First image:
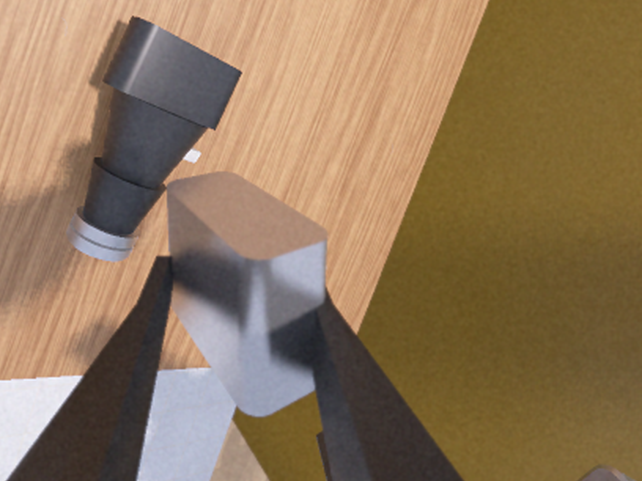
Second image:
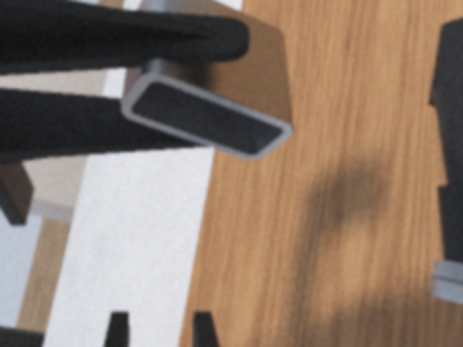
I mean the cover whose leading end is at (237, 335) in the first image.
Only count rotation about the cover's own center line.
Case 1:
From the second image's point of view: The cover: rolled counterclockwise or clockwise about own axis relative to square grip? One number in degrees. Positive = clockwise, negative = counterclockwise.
30

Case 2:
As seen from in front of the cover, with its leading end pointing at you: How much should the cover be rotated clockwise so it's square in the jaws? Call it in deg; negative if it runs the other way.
-30

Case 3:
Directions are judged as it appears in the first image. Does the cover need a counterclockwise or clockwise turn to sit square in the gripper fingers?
Clockwise

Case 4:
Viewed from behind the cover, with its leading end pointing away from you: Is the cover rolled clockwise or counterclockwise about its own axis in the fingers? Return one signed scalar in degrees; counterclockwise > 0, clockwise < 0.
30
